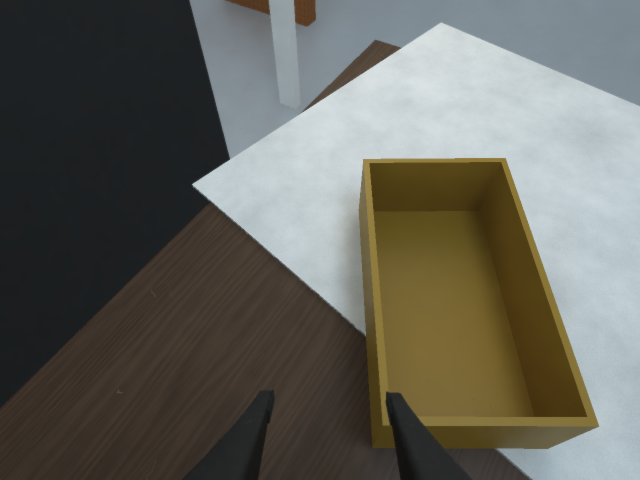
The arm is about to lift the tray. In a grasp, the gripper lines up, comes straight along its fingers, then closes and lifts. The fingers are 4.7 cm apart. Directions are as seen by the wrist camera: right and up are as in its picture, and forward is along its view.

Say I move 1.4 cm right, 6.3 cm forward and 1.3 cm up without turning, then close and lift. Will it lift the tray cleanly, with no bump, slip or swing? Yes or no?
Yes

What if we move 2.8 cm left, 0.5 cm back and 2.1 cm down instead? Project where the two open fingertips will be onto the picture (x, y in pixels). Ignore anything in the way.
(204, 450) and (318, 453)

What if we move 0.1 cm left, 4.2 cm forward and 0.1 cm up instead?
(281, 364) and (372, 365)
